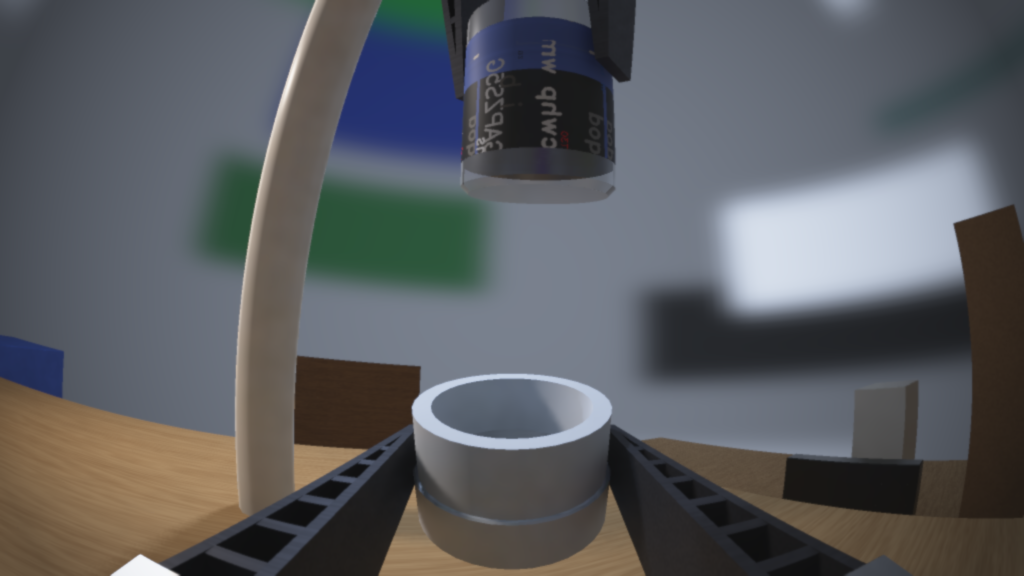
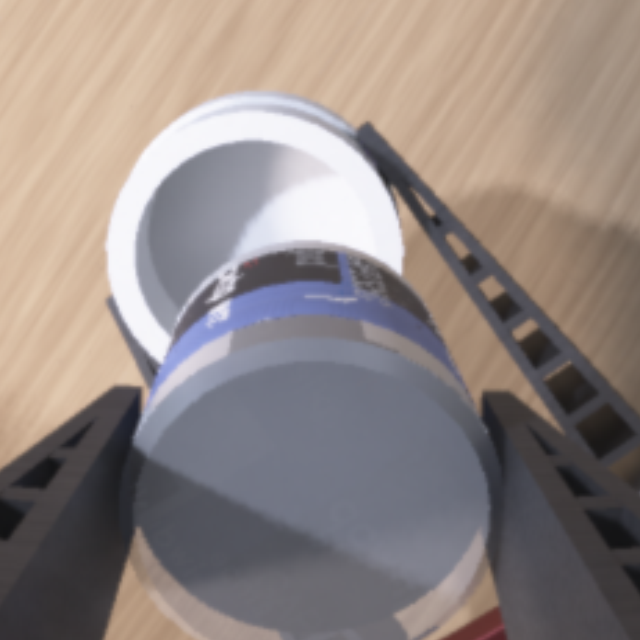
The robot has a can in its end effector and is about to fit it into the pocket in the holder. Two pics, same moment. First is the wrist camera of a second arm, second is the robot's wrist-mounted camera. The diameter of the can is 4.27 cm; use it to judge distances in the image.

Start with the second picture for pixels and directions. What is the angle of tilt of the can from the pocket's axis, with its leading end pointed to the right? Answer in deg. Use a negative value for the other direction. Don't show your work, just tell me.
-1.0
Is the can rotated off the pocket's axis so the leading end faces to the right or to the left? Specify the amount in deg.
1.0° left
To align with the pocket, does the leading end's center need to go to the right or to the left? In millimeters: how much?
11 mm left
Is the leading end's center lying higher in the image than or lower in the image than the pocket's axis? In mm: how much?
3 mm lower
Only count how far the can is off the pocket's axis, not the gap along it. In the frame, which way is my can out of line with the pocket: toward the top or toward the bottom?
bottom
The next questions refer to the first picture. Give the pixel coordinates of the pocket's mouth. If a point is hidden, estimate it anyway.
(512, 403)
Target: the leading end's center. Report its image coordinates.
(538, 195)
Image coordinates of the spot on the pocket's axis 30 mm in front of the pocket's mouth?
(512, 309)
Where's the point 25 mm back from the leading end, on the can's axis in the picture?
(538, 110)
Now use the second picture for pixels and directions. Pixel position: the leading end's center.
(305, 369)
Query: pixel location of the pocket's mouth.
(253, 258)
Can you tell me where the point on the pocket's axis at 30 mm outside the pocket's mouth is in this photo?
(245, 295)
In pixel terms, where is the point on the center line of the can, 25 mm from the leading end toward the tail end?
(308, 427)
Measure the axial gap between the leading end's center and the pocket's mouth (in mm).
63
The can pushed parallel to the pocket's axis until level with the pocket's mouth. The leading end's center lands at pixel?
(306, 274)
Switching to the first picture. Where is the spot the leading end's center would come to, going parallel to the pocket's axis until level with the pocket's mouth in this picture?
(536, 414)
